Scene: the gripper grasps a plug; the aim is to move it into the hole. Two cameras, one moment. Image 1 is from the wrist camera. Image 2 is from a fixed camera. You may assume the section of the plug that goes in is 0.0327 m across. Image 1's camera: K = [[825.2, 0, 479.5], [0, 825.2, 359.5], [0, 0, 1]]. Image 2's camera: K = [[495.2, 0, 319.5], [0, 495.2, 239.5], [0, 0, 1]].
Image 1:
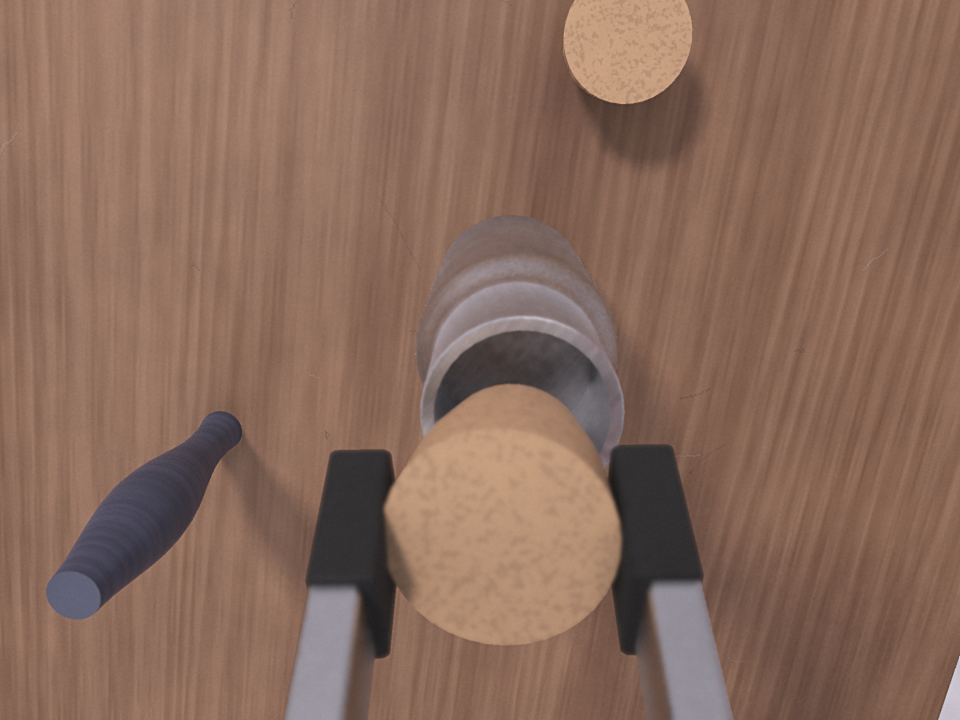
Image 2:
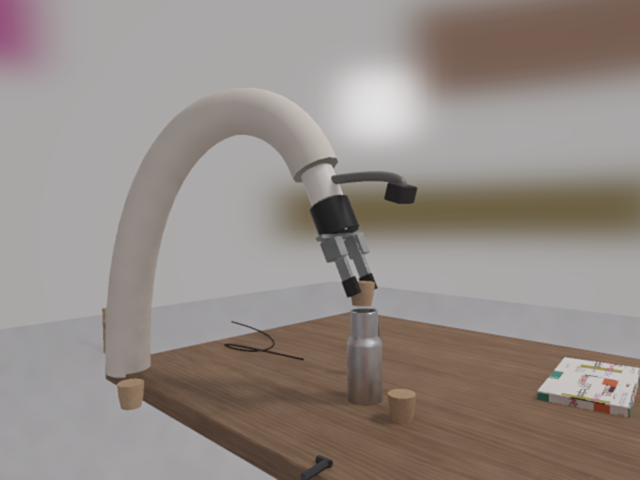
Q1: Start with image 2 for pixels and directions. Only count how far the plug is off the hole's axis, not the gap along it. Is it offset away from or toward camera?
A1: Away

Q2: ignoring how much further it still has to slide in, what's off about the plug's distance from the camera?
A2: it's too far

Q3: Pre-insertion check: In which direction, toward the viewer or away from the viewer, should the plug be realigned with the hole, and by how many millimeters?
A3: Toward the viewer, 4.3 mm

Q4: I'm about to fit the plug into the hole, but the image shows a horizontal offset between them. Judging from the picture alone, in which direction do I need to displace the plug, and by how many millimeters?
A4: Right, 3.1 mm.

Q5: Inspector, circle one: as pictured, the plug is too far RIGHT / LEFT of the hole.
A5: Left

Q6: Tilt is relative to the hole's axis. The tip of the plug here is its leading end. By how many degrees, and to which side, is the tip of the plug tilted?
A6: 2° to the left

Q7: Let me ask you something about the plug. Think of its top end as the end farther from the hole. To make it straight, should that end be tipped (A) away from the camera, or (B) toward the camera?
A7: B

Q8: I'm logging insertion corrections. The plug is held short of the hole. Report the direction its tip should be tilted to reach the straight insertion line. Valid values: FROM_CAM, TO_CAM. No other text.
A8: FROM_CAM

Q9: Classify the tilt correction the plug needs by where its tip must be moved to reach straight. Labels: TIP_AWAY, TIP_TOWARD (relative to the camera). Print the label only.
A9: TIP_AWAY
